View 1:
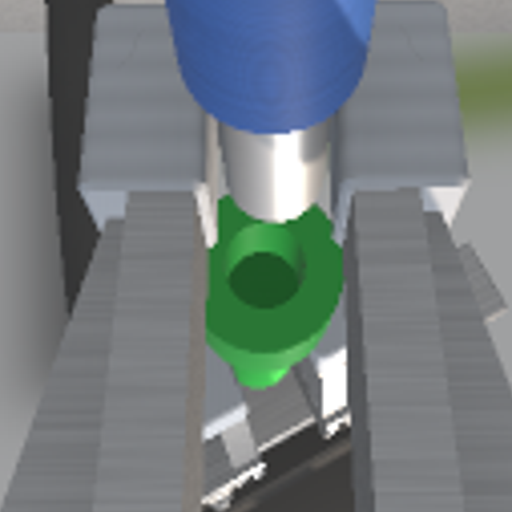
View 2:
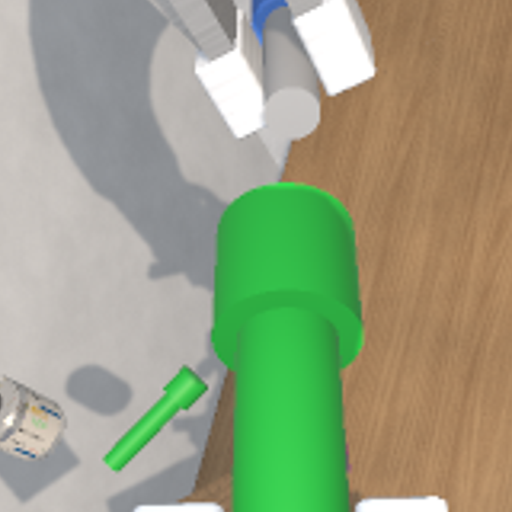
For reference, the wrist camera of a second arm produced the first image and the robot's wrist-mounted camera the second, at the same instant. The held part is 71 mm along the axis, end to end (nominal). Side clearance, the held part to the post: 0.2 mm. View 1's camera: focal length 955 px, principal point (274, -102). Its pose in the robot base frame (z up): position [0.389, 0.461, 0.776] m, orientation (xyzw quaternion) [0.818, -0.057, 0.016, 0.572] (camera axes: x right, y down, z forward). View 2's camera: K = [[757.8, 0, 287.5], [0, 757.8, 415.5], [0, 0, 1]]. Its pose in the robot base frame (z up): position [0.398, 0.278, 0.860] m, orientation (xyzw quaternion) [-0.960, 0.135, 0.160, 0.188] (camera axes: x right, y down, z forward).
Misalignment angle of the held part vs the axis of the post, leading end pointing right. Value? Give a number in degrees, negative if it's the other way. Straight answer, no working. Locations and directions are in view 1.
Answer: +2
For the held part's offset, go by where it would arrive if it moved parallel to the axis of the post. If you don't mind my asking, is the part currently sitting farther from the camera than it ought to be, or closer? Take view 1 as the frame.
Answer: closer
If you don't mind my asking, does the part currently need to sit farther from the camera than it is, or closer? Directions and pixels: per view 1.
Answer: farther
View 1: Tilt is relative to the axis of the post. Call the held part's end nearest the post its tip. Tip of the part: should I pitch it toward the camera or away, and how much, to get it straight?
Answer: Away, 3°
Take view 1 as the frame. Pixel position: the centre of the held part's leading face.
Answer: (264, 264)
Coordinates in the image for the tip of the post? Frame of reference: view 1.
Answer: (274, 170)
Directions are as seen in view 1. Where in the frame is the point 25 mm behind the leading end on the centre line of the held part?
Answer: (261, 302)
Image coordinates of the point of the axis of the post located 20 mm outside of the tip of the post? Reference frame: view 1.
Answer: (275, 233)
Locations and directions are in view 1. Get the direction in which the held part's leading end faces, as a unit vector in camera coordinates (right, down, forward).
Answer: [0.02, -0.53, -0.85]
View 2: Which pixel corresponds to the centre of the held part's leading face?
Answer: (285, 236)
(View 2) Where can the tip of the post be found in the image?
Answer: (292, 114)
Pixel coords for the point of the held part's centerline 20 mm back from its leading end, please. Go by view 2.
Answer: (287, 352)
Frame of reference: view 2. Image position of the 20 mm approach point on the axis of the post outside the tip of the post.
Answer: (295, 194)
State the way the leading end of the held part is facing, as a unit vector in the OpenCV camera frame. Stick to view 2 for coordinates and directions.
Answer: [-0.01, -0.84, 0.54]
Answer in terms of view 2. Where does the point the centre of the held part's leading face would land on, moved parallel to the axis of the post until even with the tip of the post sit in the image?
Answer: (282, 112)
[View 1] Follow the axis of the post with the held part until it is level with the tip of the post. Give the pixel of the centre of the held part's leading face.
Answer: (260, 181)
